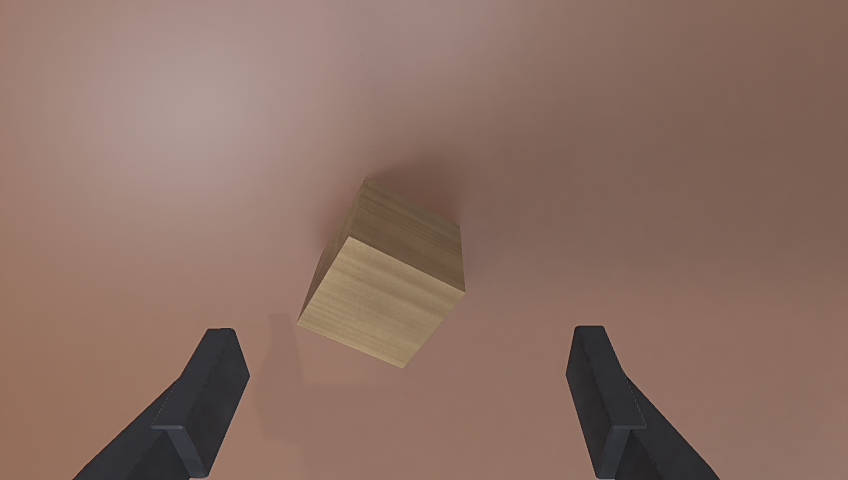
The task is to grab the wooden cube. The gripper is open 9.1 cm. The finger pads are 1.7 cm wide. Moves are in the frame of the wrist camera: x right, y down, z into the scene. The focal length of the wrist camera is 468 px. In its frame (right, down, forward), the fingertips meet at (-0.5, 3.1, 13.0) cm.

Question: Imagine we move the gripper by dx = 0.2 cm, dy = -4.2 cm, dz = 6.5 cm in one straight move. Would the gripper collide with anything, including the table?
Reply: Yes

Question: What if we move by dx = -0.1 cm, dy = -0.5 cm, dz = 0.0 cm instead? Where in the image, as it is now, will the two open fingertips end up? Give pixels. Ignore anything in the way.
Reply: (238, 333) and (564, 331)

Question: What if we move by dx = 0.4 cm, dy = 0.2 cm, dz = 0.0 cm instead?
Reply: (257, 359) and (584, 358)

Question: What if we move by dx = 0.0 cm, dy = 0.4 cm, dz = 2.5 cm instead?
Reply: (272, 345) and (545, 343)

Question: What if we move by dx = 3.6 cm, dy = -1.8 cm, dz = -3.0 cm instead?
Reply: (354, 302) and (783, 298)
